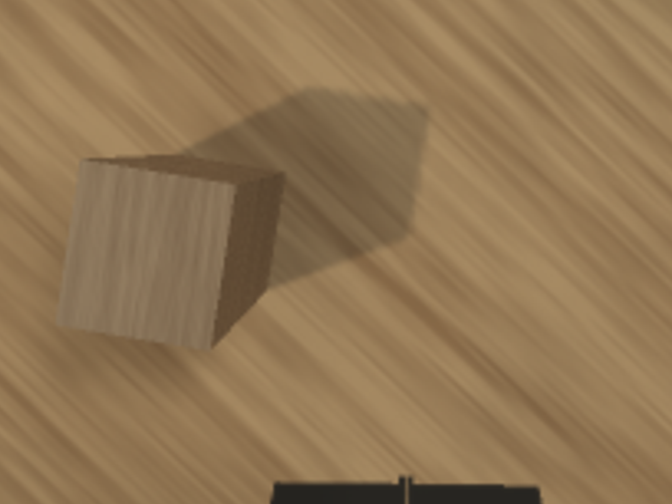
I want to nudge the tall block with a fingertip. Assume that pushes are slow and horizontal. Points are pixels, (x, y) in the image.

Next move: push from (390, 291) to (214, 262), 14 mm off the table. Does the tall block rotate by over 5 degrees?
Yes
